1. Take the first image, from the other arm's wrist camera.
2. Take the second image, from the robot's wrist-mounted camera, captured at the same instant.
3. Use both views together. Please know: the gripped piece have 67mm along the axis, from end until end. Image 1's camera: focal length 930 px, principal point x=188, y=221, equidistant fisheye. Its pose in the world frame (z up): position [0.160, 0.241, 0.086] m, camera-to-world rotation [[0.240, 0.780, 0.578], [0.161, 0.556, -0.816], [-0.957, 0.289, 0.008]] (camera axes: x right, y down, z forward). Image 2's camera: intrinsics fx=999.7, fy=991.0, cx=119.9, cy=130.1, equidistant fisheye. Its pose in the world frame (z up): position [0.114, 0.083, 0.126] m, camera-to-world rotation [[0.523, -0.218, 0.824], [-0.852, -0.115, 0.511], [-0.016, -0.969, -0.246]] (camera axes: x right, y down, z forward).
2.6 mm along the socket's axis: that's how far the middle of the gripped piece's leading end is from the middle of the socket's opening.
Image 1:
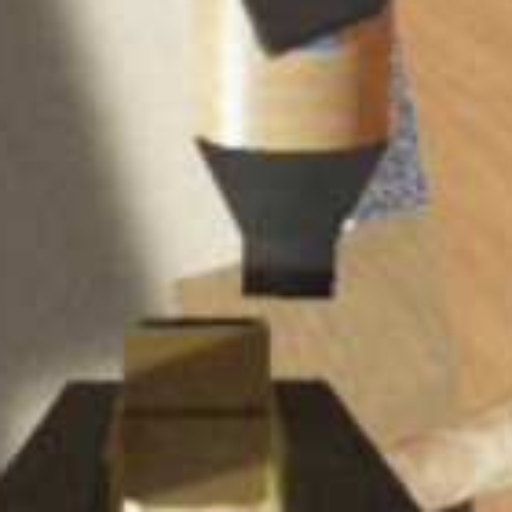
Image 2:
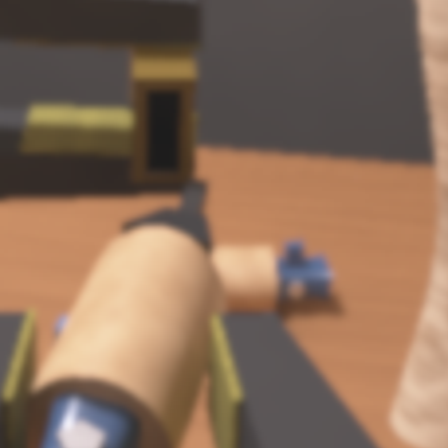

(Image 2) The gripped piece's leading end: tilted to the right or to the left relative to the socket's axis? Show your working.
Leading end at x=195, y=210
30 mm back along its center line: x=142, y=337
If it were straight, that would be at x=208, y=344
The difference has a component of 65.5 px to the left
At about 7.87 px/mm, that's 65.5 / 7.87 = 8.3 mm
Its back end leans asin(8.3 / 30) = 16° that way, so its leading end points to the right
Final answer: Right
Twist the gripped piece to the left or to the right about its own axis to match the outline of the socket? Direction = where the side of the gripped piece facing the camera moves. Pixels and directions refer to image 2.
Left
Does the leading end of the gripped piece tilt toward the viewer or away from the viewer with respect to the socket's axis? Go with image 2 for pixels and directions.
Away
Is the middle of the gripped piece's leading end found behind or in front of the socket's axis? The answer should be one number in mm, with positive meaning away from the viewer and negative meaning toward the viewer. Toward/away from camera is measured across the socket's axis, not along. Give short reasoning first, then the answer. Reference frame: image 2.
Image 2: leading end at x=195, y=210, socket at x=163, y=132
Image 1: leading end at x=287, y=294, socket at x=195, y=322
Let g be the gap along the axis, d the offset away from image 2's camera, and s the offset to the right in image 2
s ≈ 3.8 mm
In image 2 it looks 12.2 mm out along the axis: 0.51 g + 0.86 d - 0.02 s = 12.2
In image 1 it looks 3.5 mm out along the axis: 0.98 g + 0.02 d + 0.18 s = 3.5
Solving: g = 2.6 mm, d = 12.7 mm
Final answer: 12.7
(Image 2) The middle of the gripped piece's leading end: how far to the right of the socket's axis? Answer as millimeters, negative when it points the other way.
3.8
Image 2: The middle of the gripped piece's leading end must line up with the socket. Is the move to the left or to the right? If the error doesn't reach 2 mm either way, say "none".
Left
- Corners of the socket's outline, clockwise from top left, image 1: x=142, y=319, x=249, y=318, x=252, y=325, x=140, y=326
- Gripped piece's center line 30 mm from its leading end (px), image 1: x=292, y=70
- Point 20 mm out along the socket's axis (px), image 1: x=194, y=164
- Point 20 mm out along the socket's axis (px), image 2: x=168, y=210
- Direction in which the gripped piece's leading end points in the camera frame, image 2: [0.28, -0.48, 0.83]
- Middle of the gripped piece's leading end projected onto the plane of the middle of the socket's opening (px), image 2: x=194, y=200
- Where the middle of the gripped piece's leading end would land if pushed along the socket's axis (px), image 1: x=287, y=314
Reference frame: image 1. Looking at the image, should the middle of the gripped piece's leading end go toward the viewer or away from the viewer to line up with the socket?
Toward
